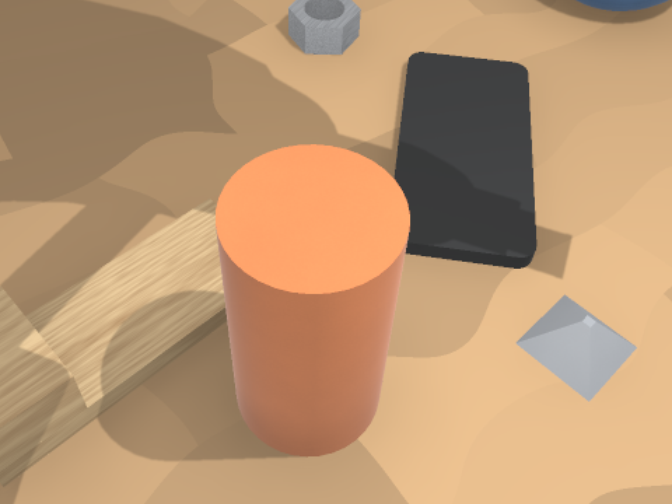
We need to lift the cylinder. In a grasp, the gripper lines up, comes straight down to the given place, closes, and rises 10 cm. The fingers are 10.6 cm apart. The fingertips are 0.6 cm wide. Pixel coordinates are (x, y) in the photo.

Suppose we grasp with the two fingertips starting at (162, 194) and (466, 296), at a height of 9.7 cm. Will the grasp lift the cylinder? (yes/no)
yes
